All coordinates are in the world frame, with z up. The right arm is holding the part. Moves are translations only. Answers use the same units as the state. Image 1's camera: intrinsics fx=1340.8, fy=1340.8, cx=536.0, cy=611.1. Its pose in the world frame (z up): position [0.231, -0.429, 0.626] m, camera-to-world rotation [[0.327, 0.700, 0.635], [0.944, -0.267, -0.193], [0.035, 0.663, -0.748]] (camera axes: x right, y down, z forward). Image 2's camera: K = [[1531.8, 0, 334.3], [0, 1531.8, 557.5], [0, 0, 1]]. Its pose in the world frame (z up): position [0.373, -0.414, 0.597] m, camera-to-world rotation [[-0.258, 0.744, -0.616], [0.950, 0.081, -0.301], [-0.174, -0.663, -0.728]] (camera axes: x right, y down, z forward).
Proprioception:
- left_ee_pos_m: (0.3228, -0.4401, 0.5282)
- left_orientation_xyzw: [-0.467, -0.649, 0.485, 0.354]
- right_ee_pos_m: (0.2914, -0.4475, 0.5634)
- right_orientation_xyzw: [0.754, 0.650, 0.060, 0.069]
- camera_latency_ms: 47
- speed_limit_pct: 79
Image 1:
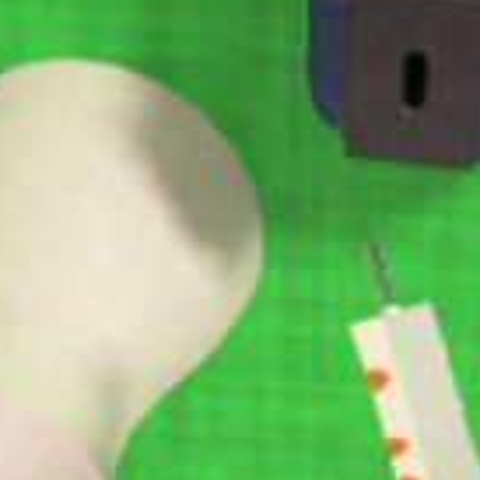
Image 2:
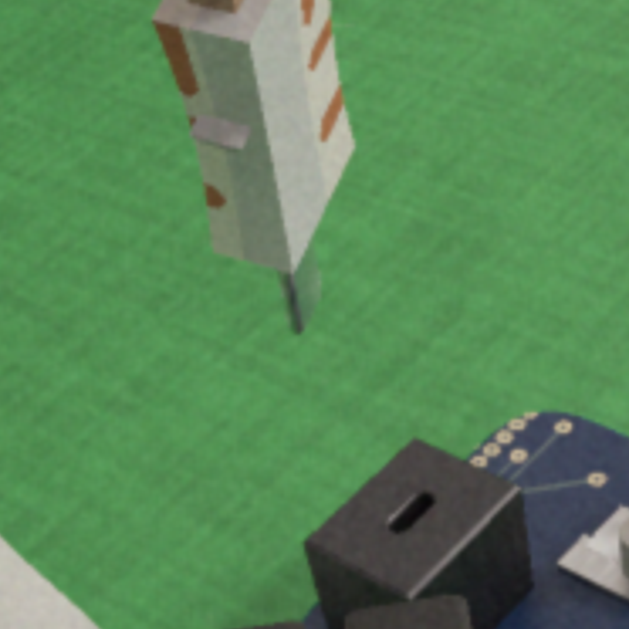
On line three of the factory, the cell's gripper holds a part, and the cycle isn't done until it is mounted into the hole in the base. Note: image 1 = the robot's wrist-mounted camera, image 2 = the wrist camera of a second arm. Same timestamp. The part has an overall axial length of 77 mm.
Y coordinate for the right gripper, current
-0.4475 m
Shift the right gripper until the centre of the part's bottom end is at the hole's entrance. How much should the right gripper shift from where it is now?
(-0.0038, 0.0043, -0.0283)
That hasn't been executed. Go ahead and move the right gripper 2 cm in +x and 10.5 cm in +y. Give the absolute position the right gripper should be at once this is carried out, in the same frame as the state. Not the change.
(0.3114, -0.3425, 0.5634)
